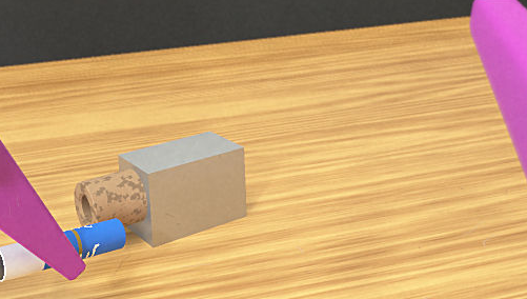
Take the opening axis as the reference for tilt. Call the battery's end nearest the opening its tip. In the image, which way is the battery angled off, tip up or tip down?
Tip down

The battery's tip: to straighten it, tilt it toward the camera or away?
Toward, by 7.3°.

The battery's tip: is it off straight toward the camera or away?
Away, by 7.3°.

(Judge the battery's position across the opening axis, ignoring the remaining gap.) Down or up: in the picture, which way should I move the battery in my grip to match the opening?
up

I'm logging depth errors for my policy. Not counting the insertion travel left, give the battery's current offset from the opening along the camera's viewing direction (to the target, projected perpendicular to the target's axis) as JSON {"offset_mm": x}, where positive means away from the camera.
{"offset_mm": -38.8}

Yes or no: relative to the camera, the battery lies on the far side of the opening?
No
